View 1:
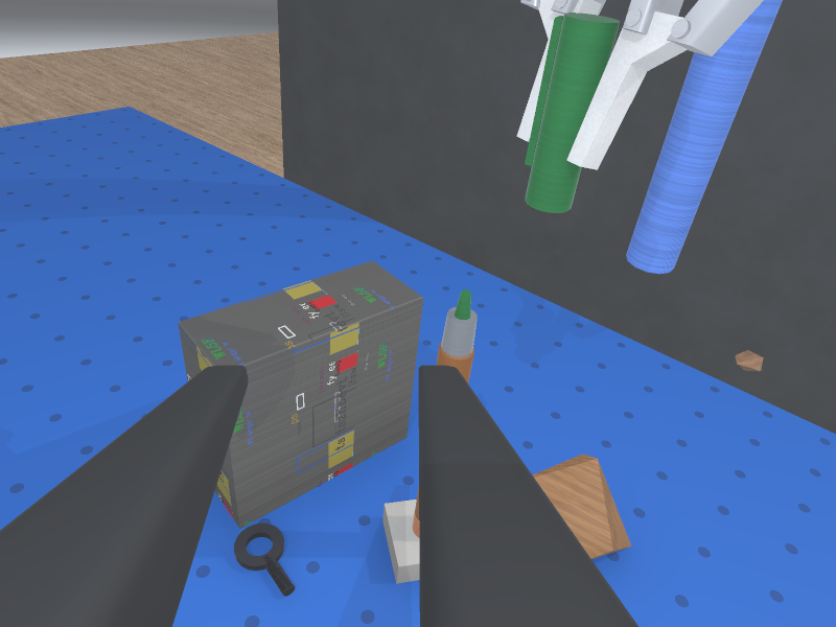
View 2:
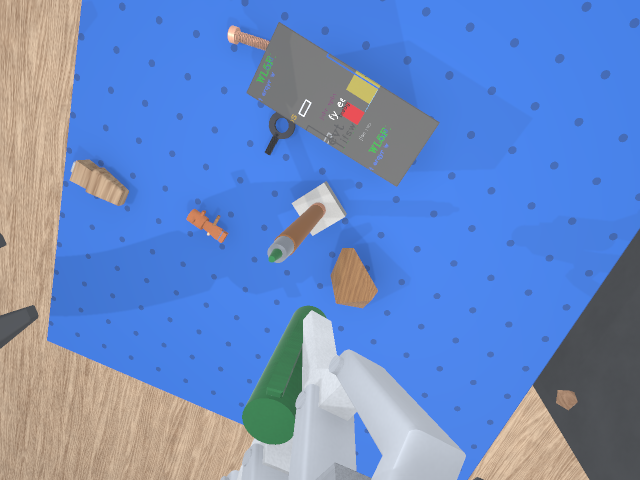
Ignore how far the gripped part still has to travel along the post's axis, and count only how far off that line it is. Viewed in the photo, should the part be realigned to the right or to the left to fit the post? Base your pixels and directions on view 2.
Left
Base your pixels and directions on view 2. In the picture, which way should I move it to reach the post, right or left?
left
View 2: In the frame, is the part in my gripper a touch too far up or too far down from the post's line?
down
